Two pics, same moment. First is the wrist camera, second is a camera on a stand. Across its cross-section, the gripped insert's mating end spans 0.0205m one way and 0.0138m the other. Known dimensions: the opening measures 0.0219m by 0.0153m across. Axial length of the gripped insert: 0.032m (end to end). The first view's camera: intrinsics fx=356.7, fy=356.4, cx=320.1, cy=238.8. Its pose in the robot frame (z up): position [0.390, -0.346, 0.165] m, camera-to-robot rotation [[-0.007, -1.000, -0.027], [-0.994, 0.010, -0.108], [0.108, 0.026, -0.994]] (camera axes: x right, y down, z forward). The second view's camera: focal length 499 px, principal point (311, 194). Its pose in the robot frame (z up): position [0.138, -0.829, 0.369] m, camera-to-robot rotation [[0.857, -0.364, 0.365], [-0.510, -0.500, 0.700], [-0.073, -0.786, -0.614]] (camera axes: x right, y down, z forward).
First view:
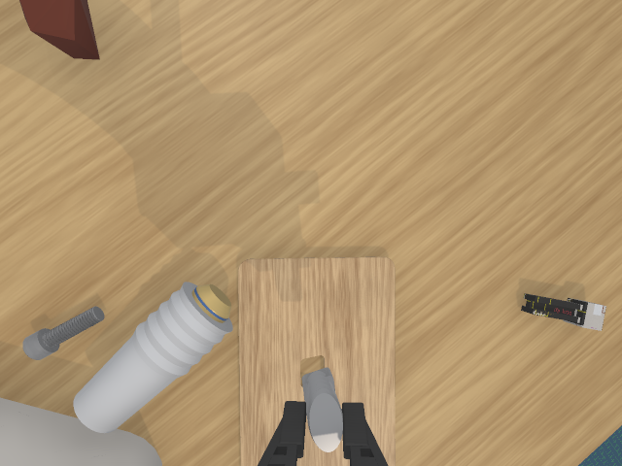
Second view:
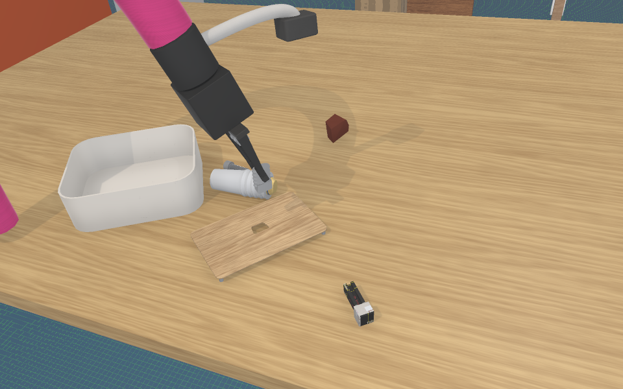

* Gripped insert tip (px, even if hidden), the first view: (318, 390)
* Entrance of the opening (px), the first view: (312, 373)
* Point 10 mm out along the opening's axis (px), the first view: (314, 379)
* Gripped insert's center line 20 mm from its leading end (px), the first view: (322, 408)
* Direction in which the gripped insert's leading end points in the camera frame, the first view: [-0.10, 0.03, 0.99]
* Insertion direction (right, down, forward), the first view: [-0.11, -0.03, 0.99]
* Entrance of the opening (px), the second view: (259, 227)
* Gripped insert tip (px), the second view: (262, 188)
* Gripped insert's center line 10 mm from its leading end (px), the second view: (262, 182)
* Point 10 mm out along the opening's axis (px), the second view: (258, 221)
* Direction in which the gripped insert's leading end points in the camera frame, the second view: [0.02, 0.81, 0.59]
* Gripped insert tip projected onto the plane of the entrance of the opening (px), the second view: (268, 222)
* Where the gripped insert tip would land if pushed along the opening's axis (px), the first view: (309, 350)

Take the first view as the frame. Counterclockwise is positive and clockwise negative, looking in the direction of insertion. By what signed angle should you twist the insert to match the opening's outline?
-6.4°

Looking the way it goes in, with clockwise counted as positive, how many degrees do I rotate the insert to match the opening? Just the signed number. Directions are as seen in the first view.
+6.4

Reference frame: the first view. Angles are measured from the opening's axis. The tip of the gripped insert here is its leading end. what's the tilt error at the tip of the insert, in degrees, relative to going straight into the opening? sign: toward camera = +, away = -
-3.4°

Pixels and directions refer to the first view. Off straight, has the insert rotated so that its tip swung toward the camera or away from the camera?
Away from the camera

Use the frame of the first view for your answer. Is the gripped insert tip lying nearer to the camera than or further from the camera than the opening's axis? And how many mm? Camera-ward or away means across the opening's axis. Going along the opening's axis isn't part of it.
14.4 mm nearer

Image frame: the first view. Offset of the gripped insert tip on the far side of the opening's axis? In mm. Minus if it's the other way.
-14.4
